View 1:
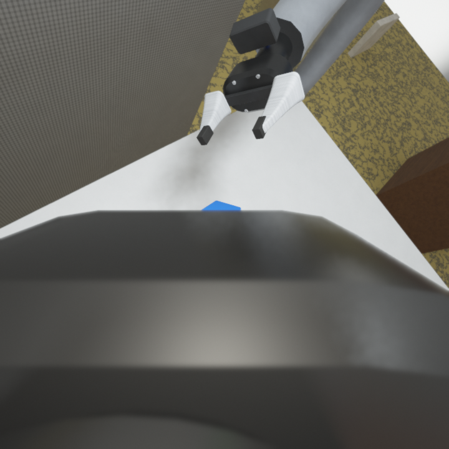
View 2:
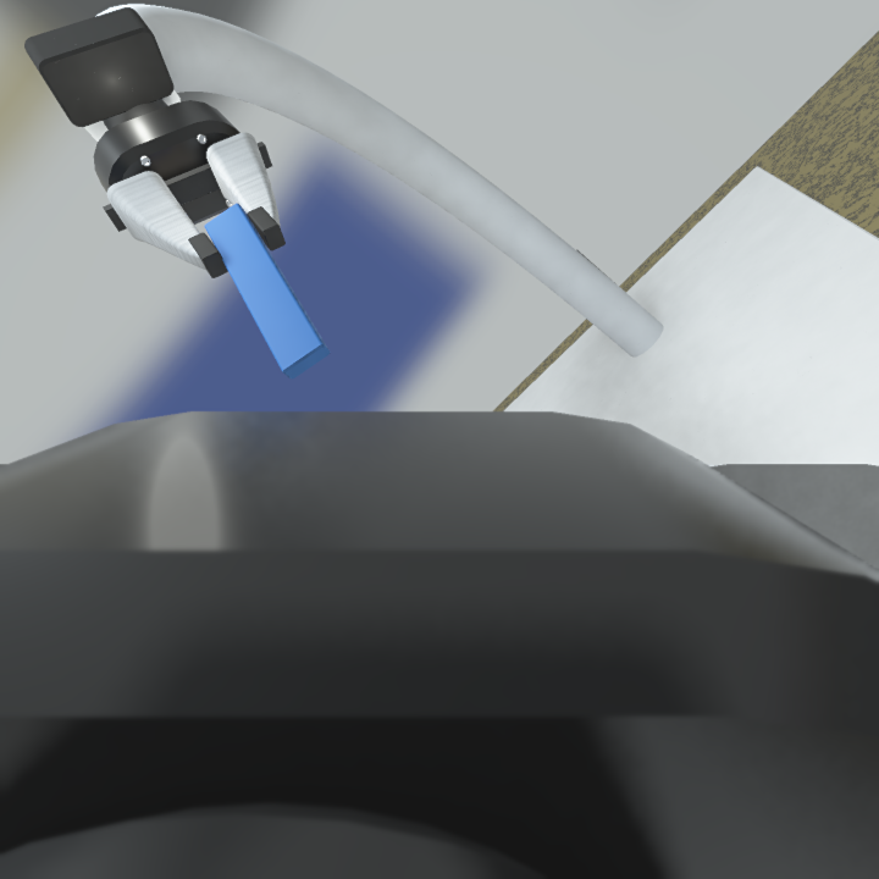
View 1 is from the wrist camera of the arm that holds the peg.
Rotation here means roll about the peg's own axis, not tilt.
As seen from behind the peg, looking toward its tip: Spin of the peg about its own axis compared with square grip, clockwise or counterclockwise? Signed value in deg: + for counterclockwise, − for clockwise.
-15.6
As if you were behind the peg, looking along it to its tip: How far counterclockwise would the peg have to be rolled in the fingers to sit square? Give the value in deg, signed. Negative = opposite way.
+15.6
